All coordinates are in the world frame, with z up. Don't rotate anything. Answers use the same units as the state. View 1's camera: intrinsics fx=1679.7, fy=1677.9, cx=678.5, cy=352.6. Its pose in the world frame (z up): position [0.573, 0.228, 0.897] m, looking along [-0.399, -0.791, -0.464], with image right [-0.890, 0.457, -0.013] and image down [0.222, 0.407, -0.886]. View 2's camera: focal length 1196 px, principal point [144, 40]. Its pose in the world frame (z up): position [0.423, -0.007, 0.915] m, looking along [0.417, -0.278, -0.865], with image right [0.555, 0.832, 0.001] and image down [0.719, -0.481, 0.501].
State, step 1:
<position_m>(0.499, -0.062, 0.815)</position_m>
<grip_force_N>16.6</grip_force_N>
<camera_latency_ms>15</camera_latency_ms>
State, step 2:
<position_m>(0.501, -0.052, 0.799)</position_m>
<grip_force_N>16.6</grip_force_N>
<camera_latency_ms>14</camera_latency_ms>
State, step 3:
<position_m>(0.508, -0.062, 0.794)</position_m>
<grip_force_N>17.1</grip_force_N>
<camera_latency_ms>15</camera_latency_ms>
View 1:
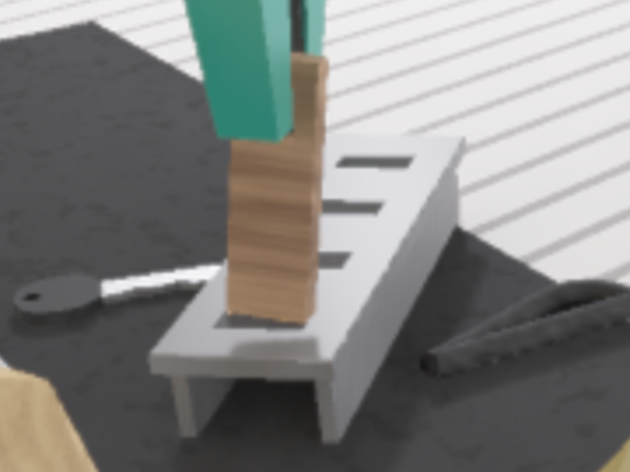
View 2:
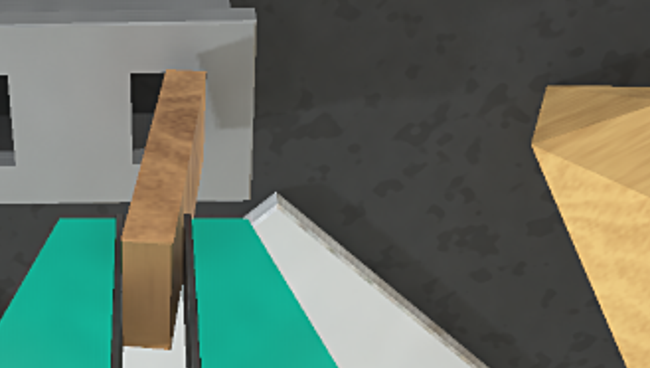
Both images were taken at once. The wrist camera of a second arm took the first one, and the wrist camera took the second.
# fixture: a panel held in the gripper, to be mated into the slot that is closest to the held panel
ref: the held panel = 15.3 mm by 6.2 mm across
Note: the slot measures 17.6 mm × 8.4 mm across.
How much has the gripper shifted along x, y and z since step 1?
(0.009, 0.000, -0.021)
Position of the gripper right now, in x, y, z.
(0.508, -0.062, 0.794)
